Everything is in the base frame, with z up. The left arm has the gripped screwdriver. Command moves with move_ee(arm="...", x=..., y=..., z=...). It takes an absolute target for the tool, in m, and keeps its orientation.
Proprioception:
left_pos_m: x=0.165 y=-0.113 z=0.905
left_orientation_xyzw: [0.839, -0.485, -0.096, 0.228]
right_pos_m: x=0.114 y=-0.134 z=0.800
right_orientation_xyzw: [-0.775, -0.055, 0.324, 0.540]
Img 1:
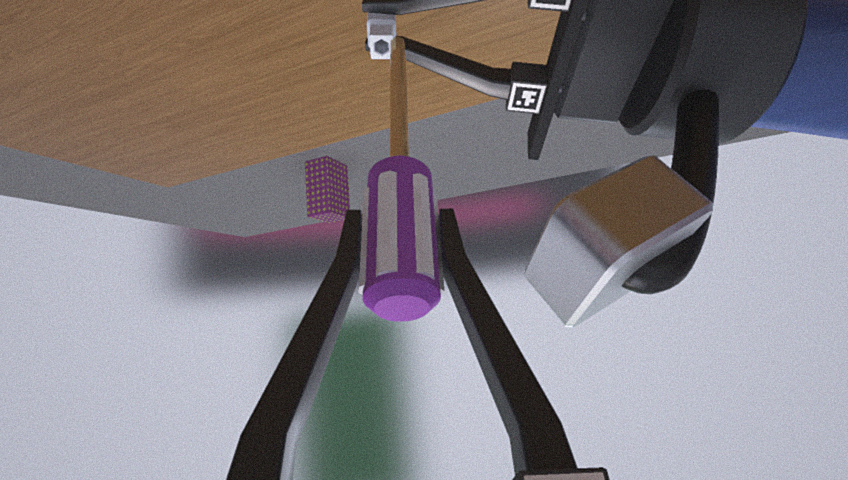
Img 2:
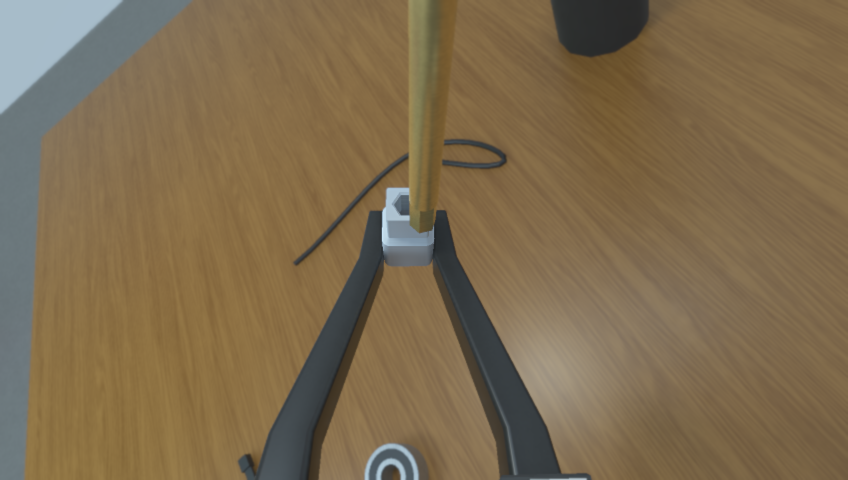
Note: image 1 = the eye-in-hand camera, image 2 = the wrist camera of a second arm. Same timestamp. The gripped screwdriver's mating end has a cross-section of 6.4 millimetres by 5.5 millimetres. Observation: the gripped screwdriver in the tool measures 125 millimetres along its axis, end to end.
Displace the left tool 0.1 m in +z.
move_ee(arm="left", x=0.165, y=-0.113, z=1.005)
